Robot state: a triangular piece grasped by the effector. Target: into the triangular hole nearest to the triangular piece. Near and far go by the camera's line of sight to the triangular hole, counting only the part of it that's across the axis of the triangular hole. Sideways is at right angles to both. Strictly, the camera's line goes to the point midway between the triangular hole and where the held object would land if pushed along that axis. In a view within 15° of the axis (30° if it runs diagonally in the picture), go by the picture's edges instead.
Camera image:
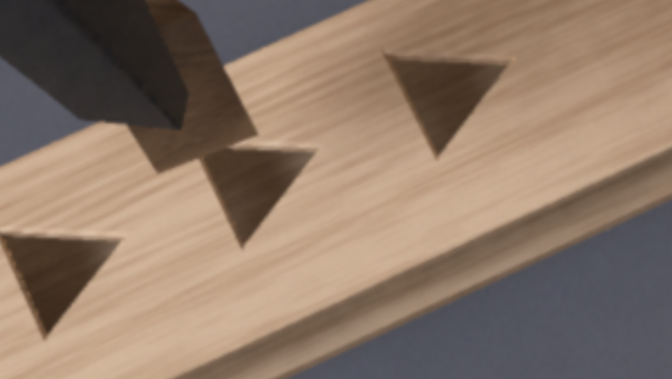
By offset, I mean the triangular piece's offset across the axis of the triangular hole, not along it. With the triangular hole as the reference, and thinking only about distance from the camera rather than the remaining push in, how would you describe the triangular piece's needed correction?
Further from the camera
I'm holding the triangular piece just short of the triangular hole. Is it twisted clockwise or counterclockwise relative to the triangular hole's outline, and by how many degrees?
Clockwise, 34 degrees.
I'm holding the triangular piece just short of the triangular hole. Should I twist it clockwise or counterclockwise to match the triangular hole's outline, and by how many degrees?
Counterclockwise, 34 degrees.
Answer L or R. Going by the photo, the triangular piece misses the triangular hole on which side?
L
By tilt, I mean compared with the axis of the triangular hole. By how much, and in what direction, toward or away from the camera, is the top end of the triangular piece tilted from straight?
7° toward the camera
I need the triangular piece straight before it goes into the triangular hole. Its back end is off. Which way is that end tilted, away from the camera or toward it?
Toward the camera.
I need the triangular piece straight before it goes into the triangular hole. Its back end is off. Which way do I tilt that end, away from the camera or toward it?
Away from the camera.
